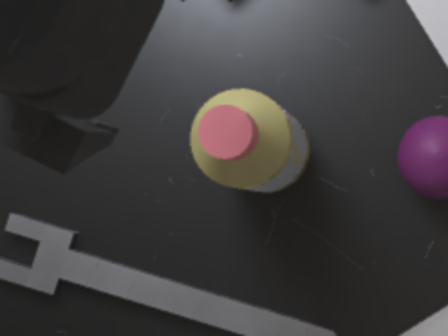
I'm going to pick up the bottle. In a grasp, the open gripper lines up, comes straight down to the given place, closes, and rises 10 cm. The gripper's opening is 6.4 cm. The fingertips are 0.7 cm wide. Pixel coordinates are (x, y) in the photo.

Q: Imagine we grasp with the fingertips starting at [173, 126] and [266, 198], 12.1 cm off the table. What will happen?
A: It slips out as the fingers close.
